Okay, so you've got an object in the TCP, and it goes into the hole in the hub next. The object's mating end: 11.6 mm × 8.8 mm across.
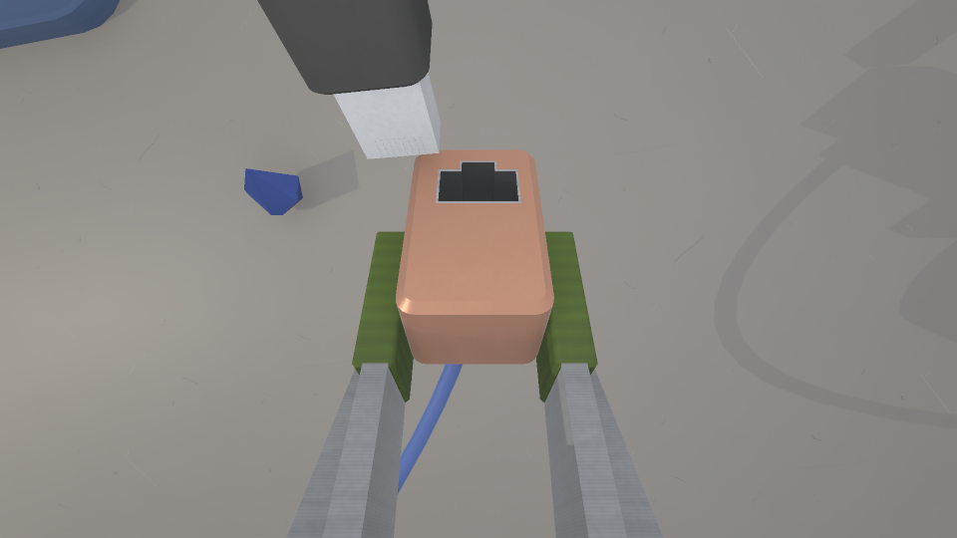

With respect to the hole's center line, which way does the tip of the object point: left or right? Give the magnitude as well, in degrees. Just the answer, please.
right, 8 deg
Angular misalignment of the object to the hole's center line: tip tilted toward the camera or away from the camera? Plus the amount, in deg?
away, 10 deg
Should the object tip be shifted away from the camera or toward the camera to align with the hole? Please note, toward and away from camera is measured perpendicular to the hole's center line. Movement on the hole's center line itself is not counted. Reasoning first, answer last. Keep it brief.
Tip at (404, 141), hole at (478, 186)
Gap along the axis ≈ 1.5 mm
Pushed straight in, it lands at (406, 149)
Its miss has a component of 41.7 px away from the camera
Scale that way ≈ 4.09 px/mm
Offset = 41.7 / 4.09 = 10.2 mm
Final answer: toward
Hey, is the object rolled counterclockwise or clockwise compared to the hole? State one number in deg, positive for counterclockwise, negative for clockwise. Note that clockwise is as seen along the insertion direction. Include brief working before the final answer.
Across its tip, its midline runs from (370, 144) to (440, 138)
Matched to the hole, that would run from (370, 144) to (440, 138)
So it's rolled about 0°
Final answer: 0
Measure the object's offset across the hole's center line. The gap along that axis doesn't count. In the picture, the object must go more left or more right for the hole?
More right
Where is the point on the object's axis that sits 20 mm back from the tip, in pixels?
(357, 16)
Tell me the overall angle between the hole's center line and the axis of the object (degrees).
13 deg
